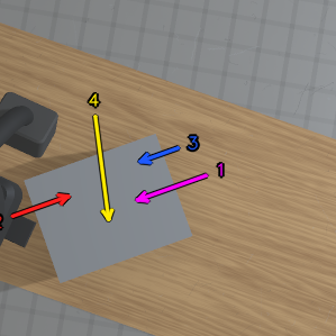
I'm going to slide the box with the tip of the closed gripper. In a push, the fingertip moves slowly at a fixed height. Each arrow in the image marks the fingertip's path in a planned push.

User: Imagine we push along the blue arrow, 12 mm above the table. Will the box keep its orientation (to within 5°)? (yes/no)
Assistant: no
